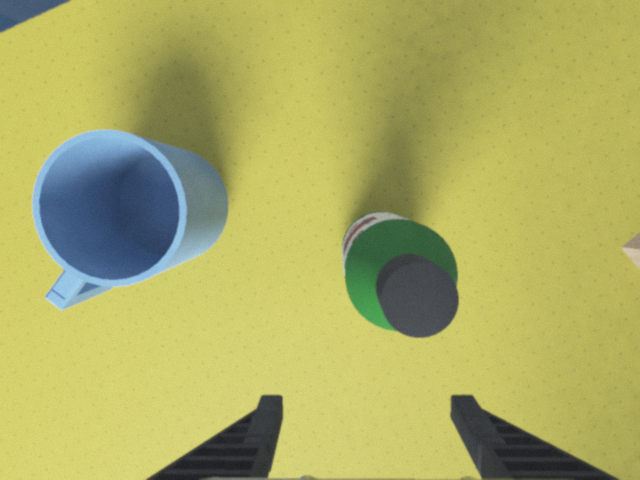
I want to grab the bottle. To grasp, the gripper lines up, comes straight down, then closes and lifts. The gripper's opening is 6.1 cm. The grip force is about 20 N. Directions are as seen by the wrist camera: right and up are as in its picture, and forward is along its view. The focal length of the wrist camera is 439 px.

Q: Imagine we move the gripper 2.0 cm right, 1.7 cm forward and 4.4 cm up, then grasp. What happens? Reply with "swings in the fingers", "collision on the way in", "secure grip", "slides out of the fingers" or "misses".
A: secure grip

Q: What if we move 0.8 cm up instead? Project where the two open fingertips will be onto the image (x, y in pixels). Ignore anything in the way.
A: [283, 384] and [449, 384]

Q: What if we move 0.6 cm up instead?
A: [283, 391] and [449, 390]

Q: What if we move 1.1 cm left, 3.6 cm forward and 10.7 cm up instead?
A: [265, 139] and [401, 136]

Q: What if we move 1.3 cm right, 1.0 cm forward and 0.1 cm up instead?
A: [317, 396] and [474, 395]
